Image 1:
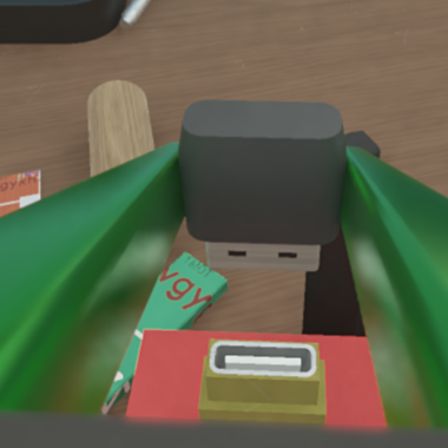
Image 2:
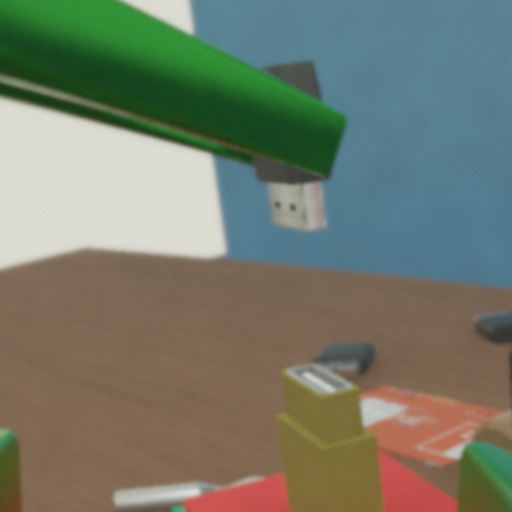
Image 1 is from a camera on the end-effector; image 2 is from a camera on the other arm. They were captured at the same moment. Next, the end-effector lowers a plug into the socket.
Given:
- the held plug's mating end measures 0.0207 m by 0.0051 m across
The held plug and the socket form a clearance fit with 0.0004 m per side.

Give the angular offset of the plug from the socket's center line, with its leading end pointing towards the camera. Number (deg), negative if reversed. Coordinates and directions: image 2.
0

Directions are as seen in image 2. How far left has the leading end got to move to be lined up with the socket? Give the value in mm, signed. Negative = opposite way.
0.1

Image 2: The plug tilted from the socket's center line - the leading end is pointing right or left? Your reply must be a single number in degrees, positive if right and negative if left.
0

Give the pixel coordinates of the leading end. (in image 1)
(263, 259)

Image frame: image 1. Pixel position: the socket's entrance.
(263, 358)

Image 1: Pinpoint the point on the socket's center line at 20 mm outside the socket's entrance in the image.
(262, 305)

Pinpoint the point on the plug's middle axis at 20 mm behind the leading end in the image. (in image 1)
(262, 184)

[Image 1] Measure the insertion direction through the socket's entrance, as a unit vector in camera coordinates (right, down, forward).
[0.01, 0.78, 0.63]

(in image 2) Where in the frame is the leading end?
(299, 225)

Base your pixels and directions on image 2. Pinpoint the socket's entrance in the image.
(318, 378)

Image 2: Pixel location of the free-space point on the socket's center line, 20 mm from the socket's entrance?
(307, 290)

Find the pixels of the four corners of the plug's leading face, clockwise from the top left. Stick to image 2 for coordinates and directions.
(271, 224), (292, 220), (328, 227), (306, 231)

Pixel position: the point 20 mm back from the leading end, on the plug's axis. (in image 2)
(286, 133)

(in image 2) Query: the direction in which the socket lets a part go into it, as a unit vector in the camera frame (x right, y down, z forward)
[0.14, 0.95, 0.27]

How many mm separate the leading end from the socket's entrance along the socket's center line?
34.4 mm

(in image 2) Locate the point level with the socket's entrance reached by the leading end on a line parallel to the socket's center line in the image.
(318, 378)

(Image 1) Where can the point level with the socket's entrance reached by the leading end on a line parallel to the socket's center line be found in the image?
(263, 358)
